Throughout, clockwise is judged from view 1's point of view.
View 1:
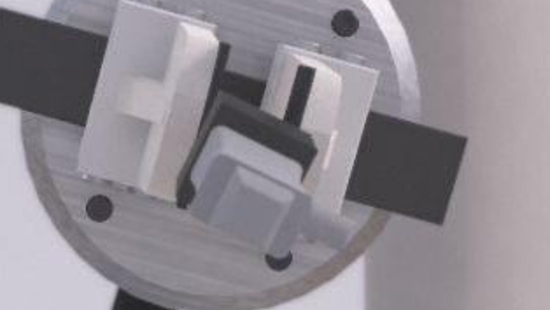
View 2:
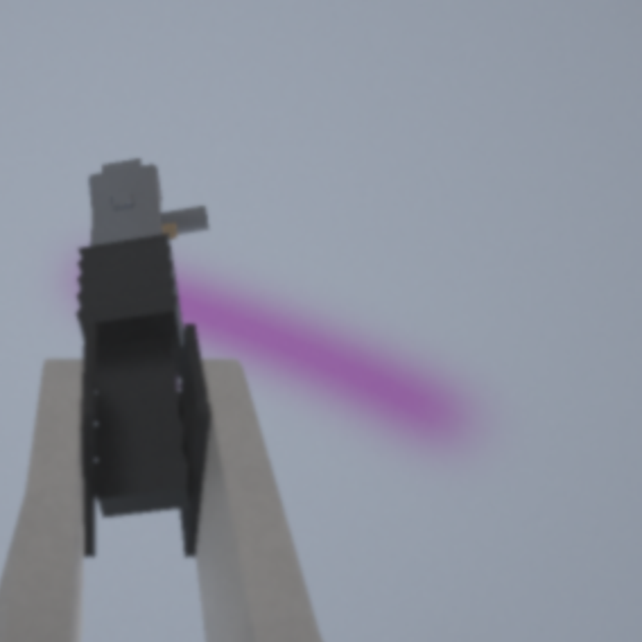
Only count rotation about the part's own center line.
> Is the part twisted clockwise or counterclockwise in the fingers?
Clockwise
